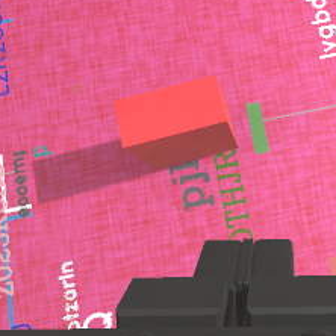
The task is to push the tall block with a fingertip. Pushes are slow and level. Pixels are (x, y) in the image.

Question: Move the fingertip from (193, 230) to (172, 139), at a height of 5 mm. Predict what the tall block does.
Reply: It slides, and turns clockwise by about 30° (seen from above).
